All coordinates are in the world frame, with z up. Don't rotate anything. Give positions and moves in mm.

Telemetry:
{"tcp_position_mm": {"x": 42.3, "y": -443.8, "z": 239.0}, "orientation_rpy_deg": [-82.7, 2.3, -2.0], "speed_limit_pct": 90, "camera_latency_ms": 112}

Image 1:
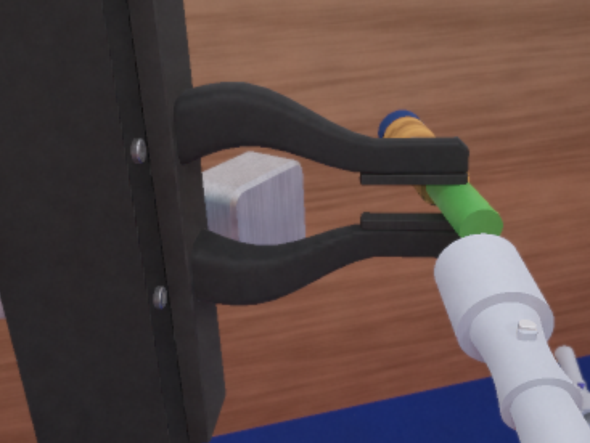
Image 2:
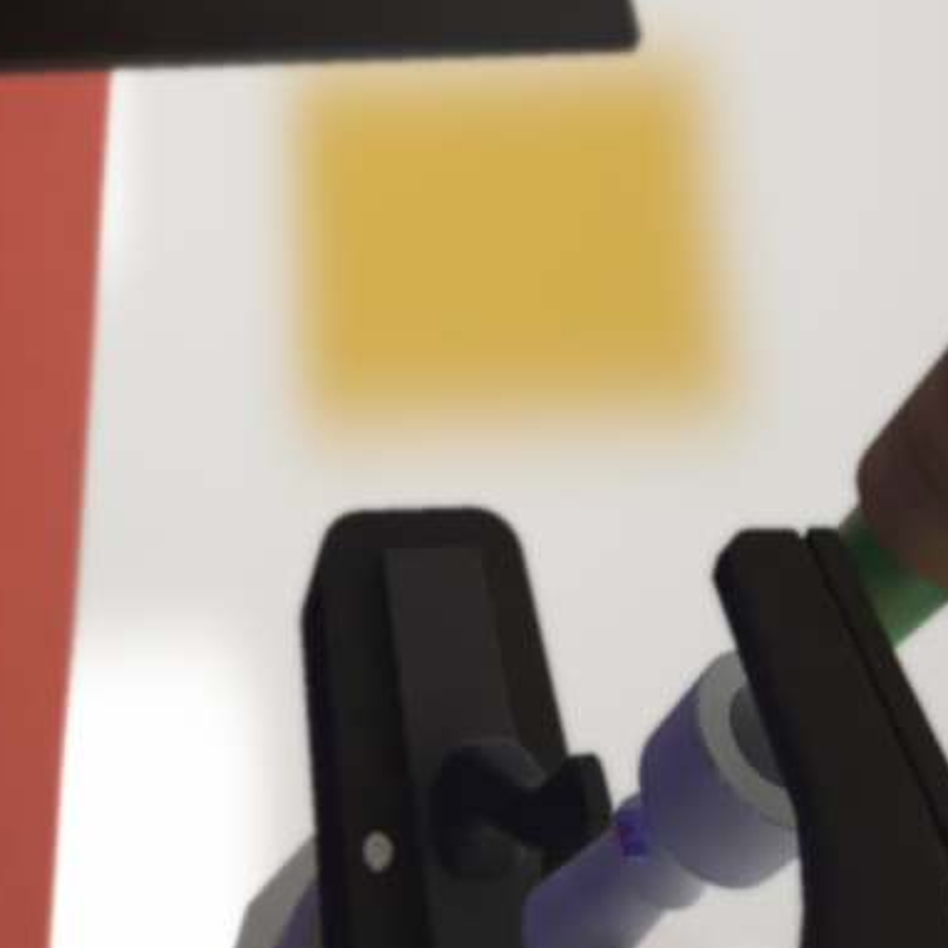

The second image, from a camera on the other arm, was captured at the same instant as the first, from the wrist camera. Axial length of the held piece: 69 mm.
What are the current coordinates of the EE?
{"x": 42.3, "y": -443.8, "z": 239.0}
